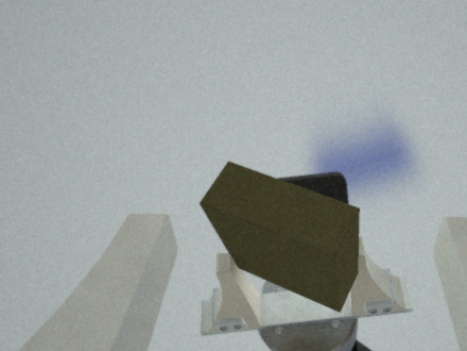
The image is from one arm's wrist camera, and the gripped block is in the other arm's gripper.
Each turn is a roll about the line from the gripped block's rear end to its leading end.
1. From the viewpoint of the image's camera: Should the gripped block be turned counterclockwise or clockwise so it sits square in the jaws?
counterclockwise

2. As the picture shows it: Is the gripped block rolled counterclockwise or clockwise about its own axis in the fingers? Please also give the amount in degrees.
31 degrees clockwise

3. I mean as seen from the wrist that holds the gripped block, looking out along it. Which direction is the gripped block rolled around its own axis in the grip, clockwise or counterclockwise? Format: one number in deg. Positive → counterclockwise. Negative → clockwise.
+31

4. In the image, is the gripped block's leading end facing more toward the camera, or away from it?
toward
